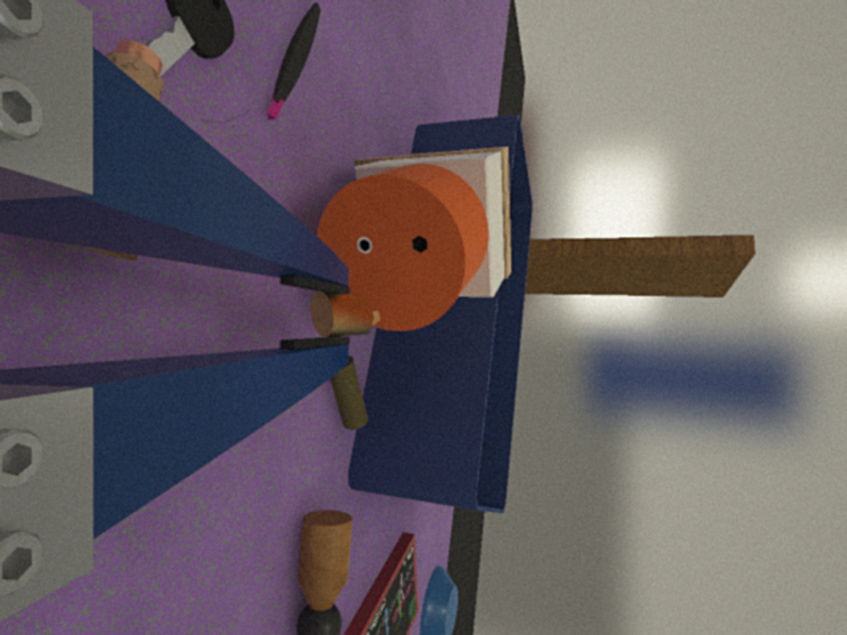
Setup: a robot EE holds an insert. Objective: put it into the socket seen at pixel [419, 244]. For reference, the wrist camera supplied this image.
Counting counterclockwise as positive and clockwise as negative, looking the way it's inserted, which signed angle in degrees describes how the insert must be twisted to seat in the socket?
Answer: -11°
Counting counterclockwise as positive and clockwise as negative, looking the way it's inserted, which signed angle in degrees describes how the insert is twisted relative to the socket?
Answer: 11°
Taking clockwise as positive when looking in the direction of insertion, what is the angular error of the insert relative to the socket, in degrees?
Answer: -11°
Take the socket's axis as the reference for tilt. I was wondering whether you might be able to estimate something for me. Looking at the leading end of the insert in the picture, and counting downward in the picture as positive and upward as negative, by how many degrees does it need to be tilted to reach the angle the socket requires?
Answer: -23°
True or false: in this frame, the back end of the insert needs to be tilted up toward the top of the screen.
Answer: False
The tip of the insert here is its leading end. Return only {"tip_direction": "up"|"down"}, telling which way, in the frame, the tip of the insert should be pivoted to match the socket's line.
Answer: {"tip_direction": "up"}
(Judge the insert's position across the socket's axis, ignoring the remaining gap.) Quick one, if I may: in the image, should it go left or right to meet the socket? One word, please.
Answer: right
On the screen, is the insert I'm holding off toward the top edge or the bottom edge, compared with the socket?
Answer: bottom
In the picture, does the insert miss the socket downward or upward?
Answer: It misses downward in the picture.
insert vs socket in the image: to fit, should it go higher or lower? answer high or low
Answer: high
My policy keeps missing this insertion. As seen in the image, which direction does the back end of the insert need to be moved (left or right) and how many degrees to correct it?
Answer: Left, 5 degrees
